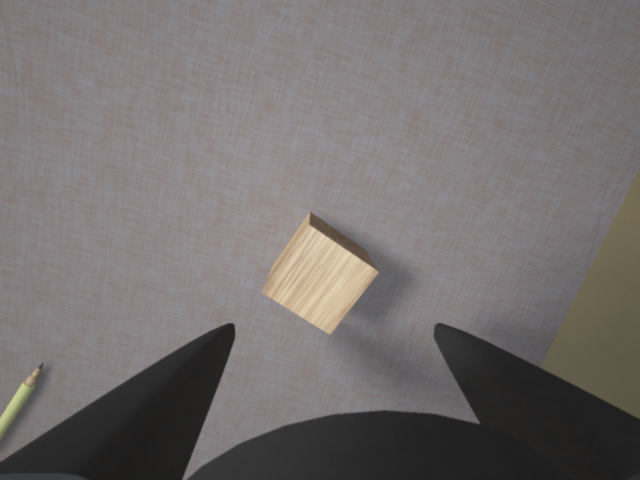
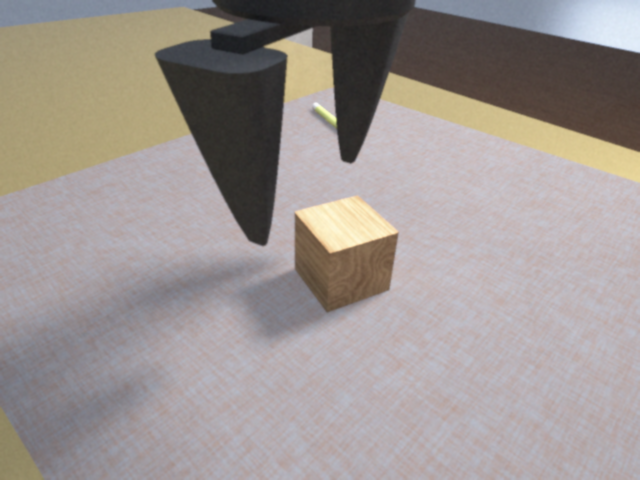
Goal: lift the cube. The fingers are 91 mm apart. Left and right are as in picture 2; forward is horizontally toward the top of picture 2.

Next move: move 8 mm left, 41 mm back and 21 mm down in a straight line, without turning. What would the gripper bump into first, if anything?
The cube
